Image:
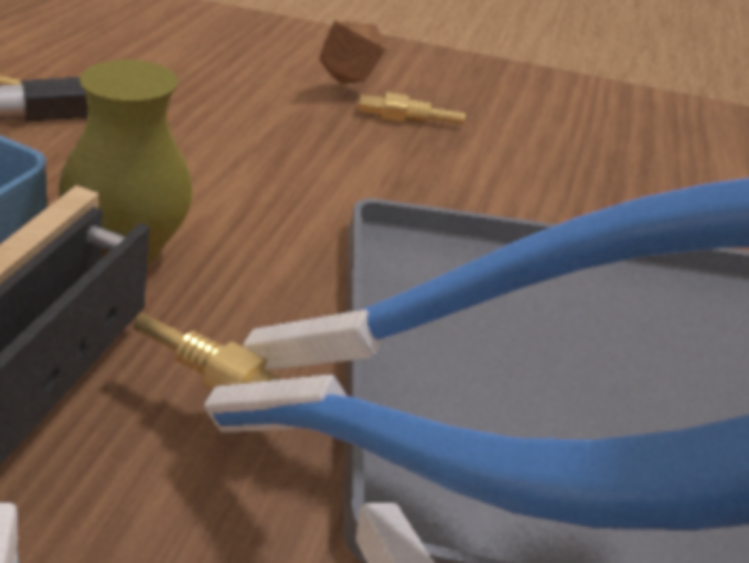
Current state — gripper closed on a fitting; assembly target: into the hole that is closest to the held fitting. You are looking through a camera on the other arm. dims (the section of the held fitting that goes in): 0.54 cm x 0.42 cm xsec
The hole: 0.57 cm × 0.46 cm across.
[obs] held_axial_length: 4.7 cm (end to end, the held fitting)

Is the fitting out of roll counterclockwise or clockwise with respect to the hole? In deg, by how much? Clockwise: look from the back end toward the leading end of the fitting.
Can't tell exactly from this view: somewhere between 45° clockwise and 6° counterclockwise. I'd look again from closer, or from another side.

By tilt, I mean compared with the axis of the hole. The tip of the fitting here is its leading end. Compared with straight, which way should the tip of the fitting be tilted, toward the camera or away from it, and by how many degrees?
Toward the camera, 4°

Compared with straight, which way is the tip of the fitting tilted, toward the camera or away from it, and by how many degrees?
Away from the camera, 4°

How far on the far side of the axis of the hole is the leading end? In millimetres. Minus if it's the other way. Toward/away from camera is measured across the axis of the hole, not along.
2

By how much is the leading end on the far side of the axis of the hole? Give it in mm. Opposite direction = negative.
2

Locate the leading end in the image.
[138, 322]

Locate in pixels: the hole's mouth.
[110, 317]

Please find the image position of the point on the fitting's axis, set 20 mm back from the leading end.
[199, 353]

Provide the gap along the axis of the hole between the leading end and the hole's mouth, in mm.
8

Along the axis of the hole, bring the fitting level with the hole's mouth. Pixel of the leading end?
[115, 312]

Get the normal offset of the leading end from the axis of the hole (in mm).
3
